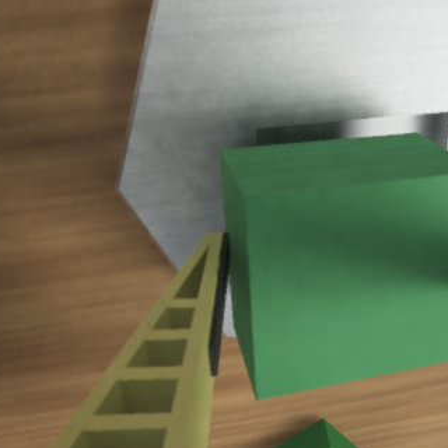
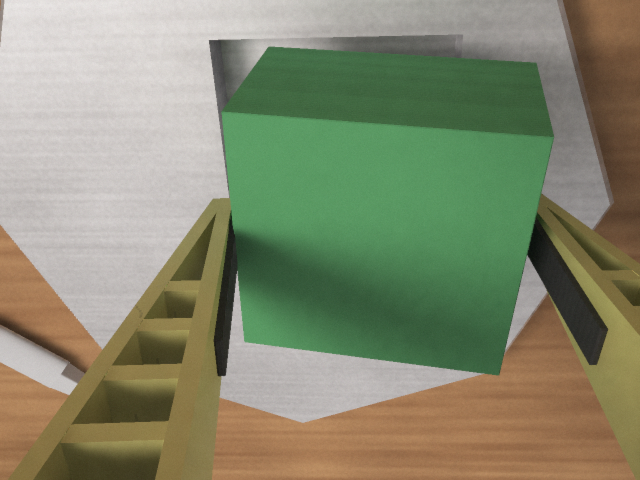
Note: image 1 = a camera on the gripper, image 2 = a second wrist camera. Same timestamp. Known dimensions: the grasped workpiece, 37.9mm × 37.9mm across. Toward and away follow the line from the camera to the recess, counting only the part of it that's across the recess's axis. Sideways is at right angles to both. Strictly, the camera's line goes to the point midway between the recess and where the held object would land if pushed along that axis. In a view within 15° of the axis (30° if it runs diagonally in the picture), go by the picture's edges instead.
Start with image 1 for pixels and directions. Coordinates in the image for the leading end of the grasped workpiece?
(320, 233)
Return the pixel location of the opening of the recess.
(353, 210)
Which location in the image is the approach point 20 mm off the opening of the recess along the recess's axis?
(381, 258)
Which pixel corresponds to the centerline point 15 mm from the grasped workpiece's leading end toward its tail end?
(346, 269)
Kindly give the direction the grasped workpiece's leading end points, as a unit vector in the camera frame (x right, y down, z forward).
[-0.27, -0.47, 0.84]
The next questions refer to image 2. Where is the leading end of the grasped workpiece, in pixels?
(390, 170)
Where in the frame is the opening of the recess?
(337, 153)
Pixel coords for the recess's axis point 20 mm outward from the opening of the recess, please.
(331, 212)
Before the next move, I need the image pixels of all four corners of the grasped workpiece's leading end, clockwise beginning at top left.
(268, 46), (536, 62), (494, 276), (279, 253)
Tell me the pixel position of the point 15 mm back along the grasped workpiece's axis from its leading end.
(380, 222)
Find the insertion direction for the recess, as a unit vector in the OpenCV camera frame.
[0.06, -0.54, 0.84]
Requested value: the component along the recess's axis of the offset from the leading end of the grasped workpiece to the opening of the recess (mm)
7.5
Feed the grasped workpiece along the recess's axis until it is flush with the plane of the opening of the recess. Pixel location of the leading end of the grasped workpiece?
(389, 150)
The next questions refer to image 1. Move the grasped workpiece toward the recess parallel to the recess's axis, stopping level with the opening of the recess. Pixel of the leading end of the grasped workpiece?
(313, 216)
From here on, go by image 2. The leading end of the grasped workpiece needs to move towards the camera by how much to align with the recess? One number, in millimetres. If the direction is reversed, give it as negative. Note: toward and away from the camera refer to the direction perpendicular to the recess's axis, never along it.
-0.7
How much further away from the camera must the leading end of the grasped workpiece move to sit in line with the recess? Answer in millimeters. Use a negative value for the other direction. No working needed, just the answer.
0.7
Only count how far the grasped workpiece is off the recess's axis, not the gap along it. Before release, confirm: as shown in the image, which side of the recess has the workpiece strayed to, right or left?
Right
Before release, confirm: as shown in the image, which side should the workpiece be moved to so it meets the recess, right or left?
Left
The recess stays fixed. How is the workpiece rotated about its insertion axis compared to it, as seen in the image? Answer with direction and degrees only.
clockwise 2 degrees
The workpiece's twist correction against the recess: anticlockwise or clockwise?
The twist correction is anticlockwise.
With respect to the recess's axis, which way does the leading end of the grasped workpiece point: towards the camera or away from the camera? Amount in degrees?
3° towards
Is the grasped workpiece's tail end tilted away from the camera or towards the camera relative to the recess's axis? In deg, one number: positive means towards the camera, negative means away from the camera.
-3
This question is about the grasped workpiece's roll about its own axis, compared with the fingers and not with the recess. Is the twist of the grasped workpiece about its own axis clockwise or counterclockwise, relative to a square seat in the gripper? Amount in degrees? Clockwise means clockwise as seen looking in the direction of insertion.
1° counterclockwise
